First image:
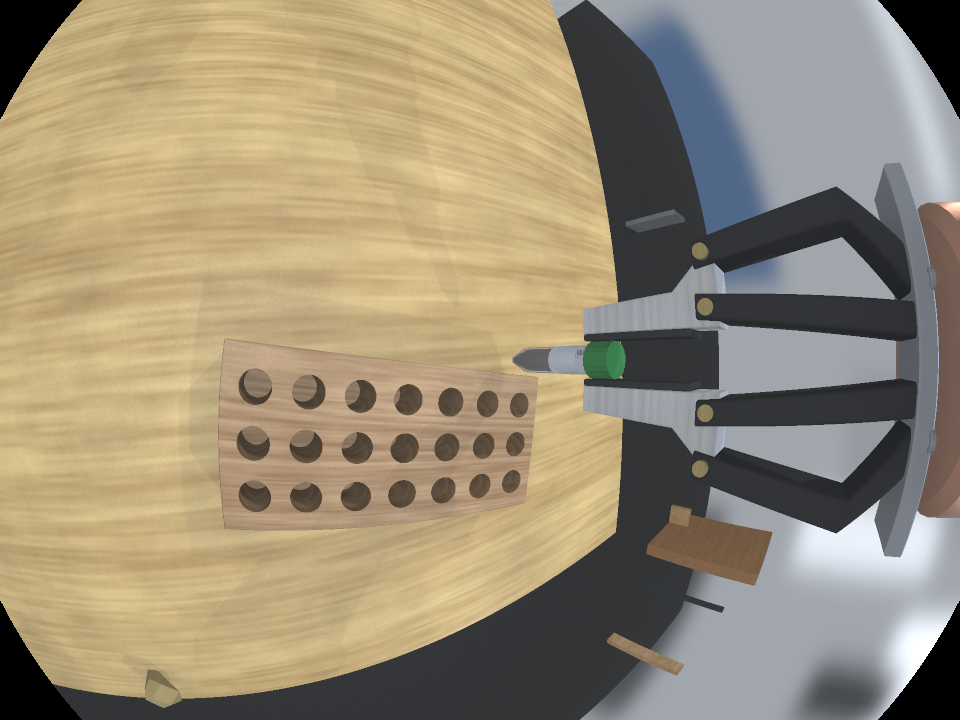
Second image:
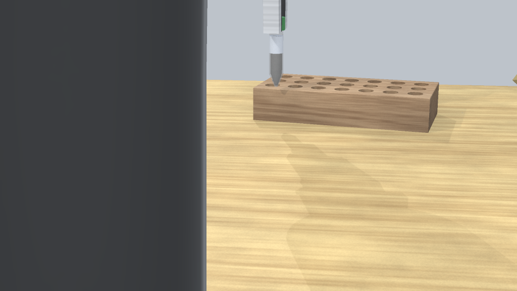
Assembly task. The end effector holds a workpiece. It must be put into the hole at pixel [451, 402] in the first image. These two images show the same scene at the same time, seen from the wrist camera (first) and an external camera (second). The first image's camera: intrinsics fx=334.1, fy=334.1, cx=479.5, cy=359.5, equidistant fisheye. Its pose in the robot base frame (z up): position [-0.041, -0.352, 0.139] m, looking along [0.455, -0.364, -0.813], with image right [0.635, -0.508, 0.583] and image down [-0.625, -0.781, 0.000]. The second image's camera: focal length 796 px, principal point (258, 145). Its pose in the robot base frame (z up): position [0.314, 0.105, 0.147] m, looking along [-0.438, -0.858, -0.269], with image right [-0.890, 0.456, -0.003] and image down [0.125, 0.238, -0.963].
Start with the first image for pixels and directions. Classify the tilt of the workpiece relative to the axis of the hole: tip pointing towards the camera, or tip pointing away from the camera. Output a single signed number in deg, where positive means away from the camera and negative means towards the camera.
0

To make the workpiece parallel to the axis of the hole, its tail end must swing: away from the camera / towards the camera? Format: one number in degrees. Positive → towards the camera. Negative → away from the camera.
0

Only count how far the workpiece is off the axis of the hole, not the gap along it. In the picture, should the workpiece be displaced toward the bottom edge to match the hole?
Yes

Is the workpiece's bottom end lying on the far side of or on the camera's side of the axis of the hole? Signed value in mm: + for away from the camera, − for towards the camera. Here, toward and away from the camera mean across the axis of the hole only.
28.0

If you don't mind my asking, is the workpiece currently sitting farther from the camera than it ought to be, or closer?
farther

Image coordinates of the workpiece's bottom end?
(513, 360)

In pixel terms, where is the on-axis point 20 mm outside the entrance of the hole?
(480, 408)

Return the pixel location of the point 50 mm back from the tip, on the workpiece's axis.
(612, 360)

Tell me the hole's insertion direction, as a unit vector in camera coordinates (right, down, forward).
[-0.58, 0.00, 0.81]

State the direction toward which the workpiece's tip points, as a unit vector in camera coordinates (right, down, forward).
[-0.58, 0.00, 0.81]

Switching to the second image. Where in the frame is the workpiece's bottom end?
(276, 86)

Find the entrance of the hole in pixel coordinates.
(318, 87)

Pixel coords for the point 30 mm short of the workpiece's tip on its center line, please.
(276, 46)

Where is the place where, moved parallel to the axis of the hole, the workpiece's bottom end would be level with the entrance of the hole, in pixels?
(276, 90)

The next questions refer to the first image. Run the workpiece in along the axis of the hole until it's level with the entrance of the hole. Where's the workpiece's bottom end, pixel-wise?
(508, 360)

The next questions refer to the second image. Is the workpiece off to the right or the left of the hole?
It's off to the left.
